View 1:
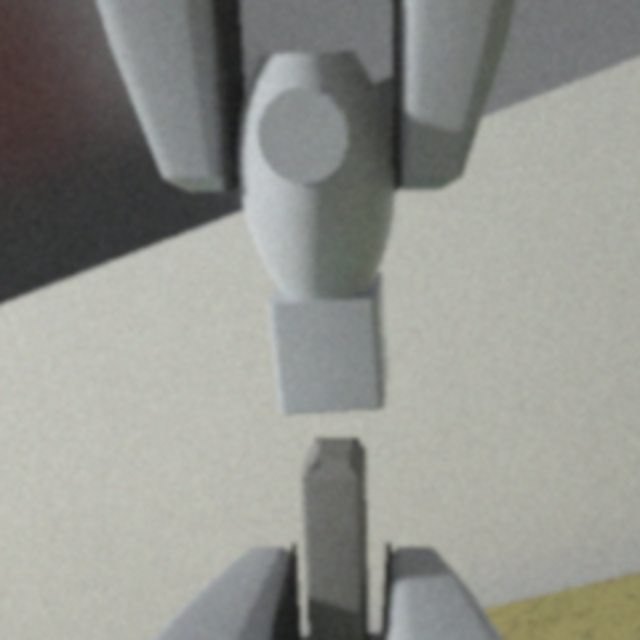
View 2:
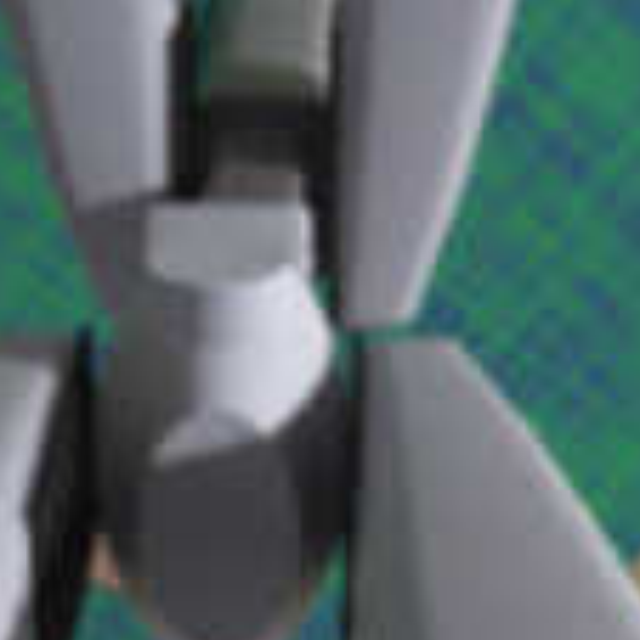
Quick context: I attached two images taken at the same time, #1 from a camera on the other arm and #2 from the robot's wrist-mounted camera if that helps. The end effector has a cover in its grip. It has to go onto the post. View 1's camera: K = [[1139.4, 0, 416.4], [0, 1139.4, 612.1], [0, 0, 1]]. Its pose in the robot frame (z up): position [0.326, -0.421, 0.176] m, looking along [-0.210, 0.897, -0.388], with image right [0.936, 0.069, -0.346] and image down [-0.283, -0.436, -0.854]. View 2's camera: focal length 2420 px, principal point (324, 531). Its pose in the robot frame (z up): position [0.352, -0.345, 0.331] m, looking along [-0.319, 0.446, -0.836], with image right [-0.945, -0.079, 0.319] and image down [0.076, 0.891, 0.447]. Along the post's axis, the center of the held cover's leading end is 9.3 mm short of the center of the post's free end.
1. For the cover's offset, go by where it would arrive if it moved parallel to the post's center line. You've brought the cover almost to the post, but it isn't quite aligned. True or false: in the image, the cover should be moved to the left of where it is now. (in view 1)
True
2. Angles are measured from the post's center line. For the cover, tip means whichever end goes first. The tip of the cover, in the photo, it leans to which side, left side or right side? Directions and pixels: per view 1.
right
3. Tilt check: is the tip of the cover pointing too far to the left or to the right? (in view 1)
right
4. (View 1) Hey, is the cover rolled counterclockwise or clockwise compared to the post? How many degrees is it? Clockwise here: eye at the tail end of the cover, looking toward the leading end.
0°
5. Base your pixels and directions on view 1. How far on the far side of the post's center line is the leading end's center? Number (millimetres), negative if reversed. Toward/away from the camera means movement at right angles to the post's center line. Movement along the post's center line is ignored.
-3.9
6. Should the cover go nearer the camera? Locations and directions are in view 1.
No
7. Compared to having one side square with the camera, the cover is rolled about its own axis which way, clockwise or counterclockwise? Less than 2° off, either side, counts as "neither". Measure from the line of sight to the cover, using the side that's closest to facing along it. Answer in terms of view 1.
Clockwise
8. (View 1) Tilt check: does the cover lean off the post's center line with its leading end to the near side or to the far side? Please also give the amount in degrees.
0°
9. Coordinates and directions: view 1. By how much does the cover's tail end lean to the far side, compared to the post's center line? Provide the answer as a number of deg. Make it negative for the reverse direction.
0
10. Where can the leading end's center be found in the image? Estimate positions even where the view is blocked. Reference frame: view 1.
(336, 392)
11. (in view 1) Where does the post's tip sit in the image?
(334, 449)
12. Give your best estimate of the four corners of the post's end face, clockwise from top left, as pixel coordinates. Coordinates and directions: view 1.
(315, 435), (359, 435), (354, 463), (307, 463)
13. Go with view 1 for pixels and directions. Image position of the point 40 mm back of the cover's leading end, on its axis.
(310, 72)
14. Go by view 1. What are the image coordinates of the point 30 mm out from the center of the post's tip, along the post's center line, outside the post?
(327, 232)
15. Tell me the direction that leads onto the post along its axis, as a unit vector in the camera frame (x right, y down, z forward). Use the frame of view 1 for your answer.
[0.00, 0.90, 0.43]
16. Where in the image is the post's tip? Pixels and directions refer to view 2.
(243, 317)
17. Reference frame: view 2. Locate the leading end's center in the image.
(226, 315)
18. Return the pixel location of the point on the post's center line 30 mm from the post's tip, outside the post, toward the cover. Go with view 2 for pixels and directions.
(221, 456)
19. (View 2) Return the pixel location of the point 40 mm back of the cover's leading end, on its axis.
(220, 521)
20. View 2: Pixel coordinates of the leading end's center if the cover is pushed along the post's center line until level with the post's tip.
(233, 277)
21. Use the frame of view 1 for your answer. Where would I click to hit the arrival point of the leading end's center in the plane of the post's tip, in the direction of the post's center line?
(338, 457)
